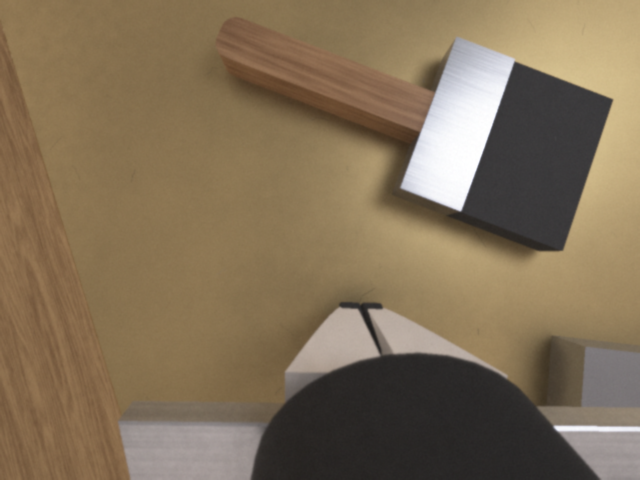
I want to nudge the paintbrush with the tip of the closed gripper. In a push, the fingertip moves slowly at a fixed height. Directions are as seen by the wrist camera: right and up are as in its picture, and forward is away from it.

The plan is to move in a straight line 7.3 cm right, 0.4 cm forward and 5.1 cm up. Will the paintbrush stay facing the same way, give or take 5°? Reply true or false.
false

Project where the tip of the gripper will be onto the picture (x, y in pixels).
[530, 196]
